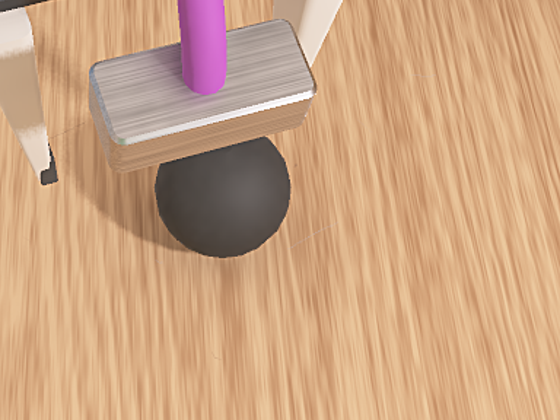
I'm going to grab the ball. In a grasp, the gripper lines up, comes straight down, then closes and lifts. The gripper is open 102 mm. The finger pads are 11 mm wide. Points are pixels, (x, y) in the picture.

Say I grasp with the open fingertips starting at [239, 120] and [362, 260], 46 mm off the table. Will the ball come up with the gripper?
No
